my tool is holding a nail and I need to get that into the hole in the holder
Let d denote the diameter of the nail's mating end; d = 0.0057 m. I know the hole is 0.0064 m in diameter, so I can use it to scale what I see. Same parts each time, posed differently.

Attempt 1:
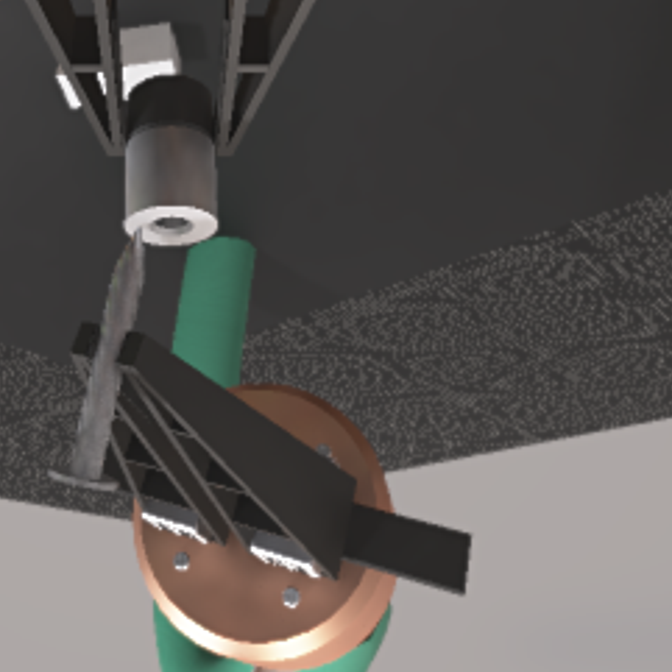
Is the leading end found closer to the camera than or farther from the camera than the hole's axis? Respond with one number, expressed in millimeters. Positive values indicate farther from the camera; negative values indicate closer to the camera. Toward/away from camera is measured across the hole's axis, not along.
-0.4
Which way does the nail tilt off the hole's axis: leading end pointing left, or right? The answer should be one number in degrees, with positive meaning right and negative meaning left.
12

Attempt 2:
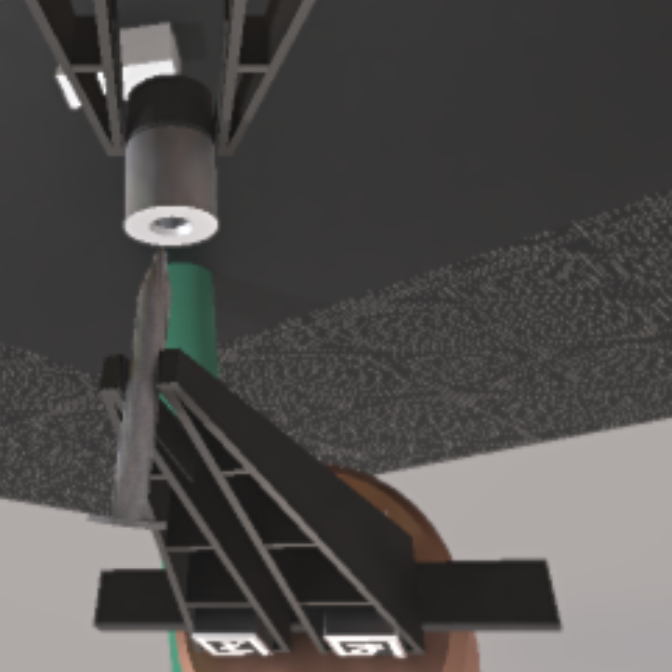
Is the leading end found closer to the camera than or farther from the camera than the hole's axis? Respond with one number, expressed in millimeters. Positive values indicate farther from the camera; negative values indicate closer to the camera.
-5.7
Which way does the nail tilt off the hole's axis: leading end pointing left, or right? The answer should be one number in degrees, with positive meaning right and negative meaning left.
7

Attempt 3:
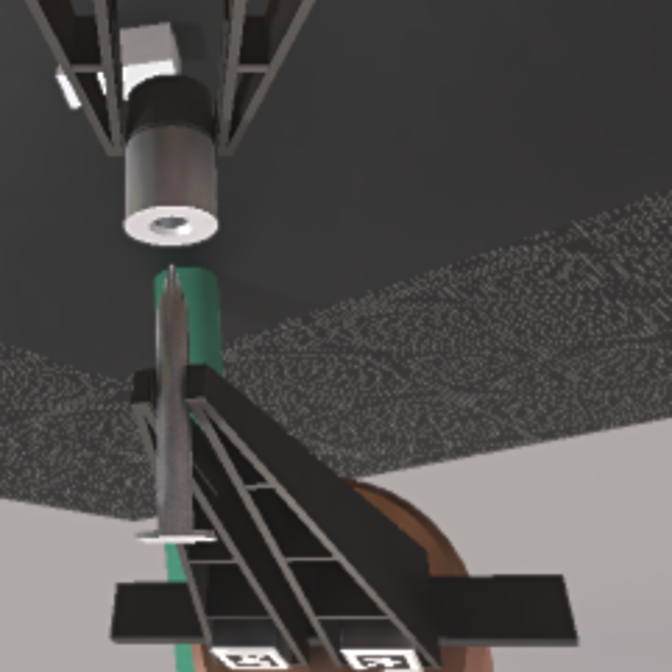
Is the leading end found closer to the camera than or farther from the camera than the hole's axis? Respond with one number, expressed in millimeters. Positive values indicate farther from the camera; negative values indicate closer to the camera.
0.0
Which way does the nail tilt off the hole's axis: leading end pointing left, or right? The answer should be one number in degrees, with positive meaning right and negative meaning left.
0

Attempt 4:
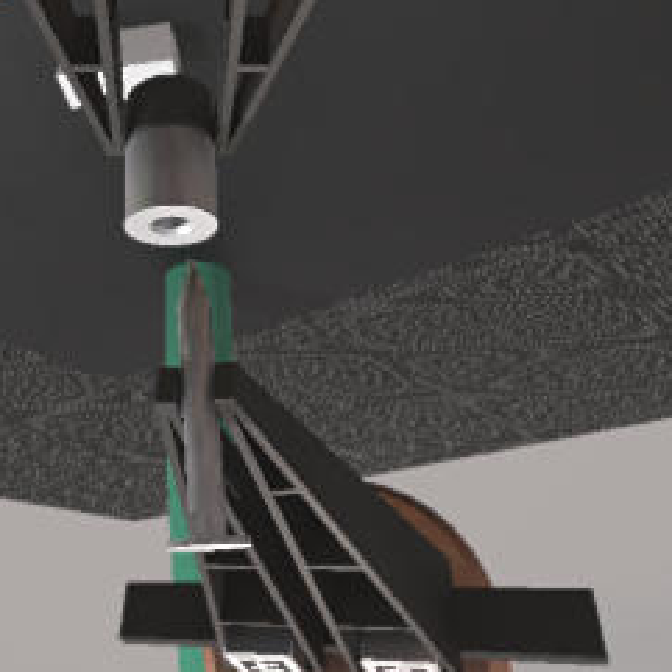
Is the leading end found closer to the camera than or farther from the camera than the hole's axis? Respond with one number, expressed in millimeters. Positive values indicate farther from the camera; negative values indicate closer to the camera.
-6.5
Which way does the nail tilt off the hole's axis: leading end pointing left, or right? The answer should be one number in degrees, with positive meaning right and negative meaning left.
-2

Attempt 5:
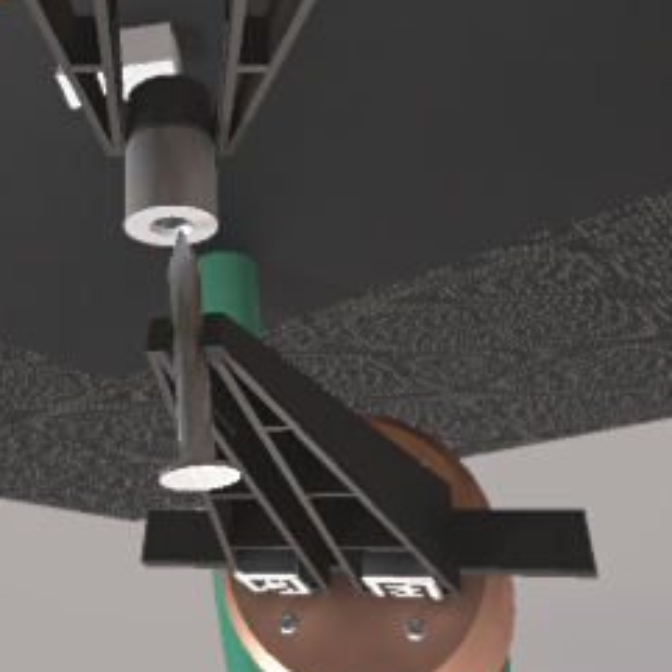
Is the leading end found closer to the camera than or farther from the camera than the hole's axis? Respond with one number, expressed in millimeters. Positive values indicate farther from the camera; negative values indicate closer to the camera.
1.2
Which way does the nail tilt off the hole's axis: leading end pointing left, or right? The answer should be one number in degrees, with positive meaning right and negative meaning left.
-3

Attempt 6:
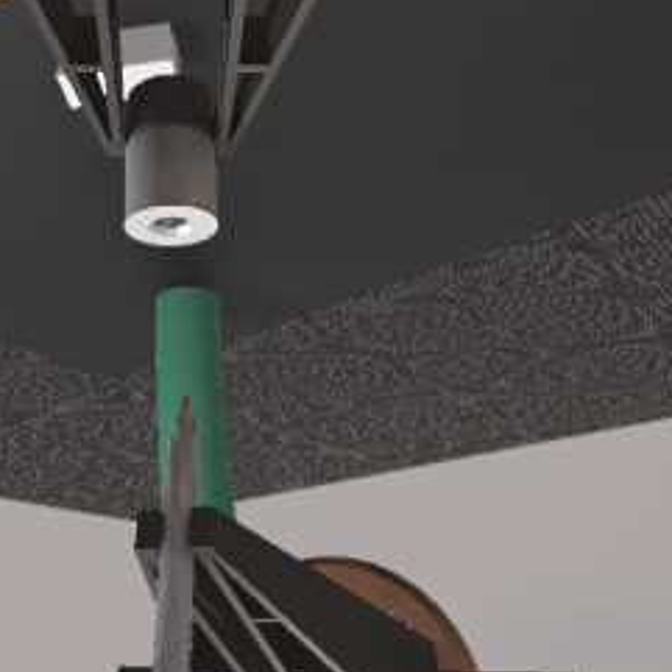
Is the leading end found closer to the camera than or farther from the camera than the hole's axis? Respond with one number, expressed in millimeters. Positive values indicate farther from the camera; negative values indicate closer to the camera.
7.7
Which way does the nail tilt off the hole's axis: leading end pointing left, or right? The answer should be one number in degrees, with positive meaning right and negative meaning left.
4

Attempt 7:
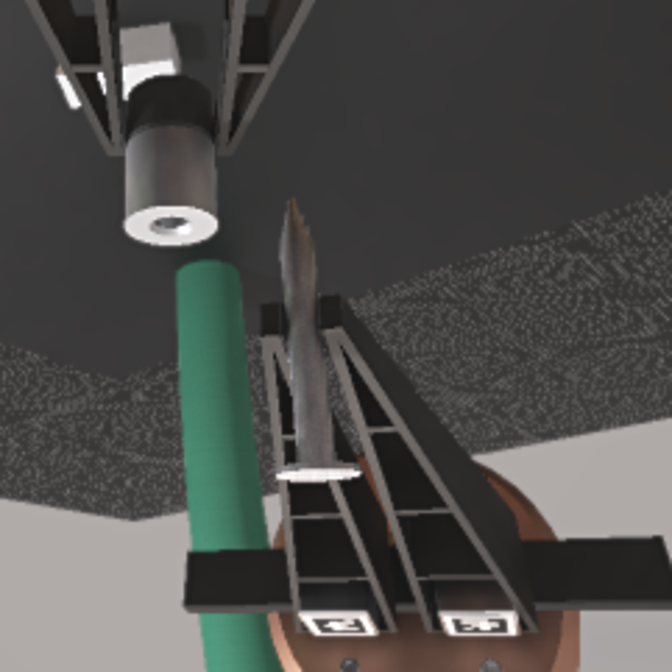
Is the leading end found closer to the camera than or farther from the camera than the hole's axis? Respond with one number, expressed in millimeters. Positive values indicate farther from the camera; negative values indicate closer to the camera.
-9.4
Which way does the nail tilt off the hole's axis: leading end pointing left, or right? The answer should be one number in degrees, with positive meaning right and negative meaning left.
0

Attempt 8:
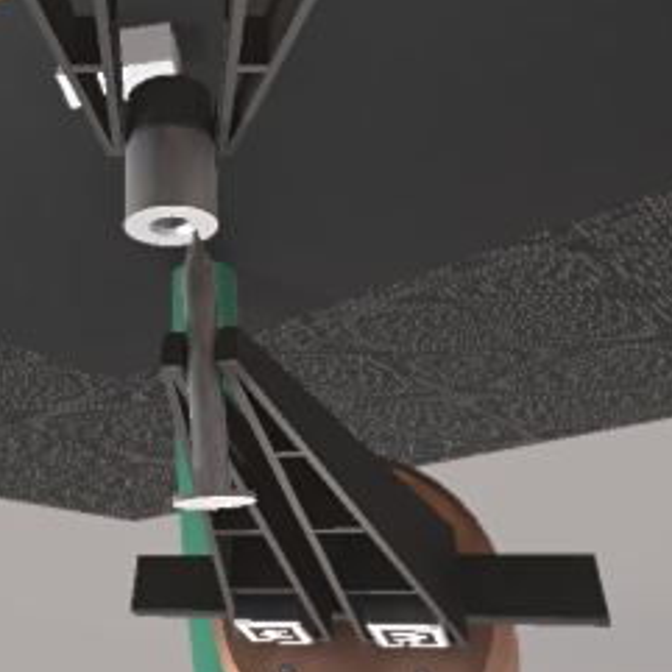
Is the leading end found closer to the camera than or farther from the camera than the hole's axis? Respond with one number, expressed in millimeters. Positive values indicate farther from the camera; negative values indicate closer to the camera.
-5.0
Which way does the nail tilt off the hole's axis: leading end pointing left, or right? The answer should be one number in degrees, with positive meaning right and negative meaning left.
-2
